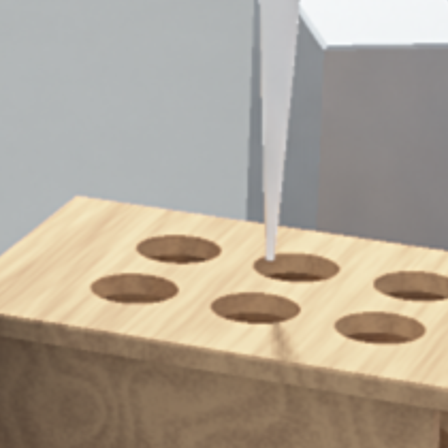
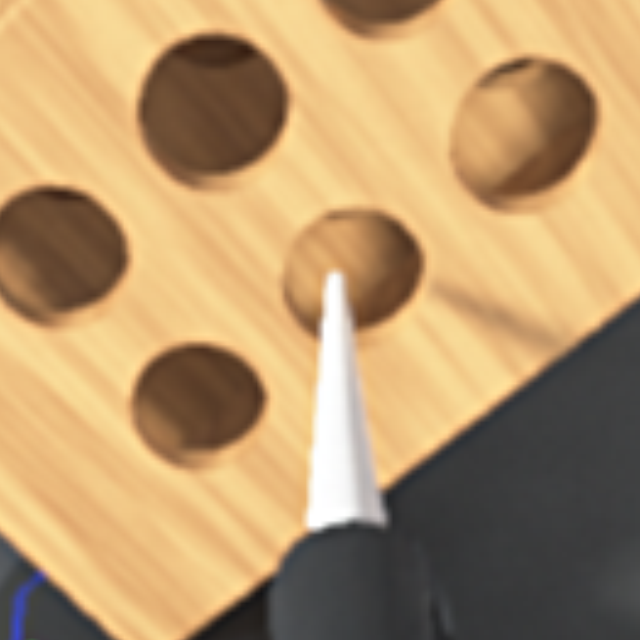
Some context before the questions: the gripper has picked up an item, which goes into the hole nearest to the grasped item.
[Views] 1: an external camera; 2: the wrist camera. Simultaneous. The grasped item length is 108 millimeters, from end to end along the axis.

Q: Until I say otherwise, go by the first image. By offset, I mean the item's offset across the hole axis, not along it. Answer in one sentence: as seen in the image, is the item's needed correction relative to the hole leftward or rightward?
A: Its needed correction is leftward.
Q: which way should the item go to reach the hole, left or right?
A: left
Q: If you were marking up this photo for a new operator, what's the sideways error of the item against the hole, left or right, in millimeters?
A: Right, 1 mm
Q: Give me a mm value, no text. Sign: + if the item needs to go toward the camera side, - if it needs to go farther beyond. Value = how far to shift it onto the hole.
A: 3
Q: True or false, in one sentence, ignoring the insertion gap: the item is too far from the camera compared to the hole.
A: True, it is too far from the camera.
